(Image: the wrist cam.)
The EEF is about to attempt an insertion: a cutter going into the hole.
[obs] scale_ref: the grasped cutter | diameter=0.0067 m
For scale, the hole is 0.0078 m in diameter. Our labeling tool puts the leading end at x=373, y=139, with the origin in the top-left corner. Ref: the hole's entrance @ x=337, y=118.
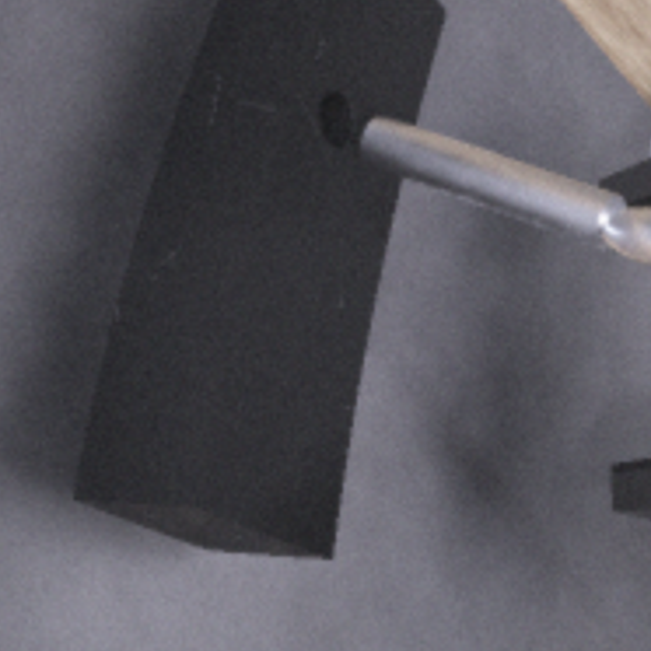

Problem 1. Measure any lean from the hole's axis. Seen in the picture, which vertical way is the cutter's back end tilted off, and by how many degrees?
Down, 21°
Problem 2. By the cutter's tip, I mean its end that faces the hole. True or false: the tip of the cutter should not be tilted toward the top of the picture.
True
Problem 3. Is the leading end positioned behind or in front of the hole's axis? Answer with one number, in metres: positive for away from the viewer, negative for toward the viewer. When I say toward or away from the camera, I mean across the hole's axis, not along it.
-0.0023
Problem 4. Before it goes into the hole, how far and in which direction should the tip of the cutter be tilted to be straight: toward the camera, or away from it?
6° toward the camera
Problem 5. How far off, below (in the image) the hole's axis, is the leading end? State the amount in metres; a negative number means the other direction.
0.0036
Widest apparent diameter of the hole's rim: 57 px
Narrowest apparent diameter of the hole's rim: 33 px
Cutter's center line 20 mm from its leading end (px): x=490, y=180
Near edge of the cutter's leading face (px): x=360, y=141
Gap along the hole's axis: 0.0074 m
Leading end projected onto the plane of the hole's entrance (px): x=330, y=146
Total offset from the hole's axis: 0.0042 m
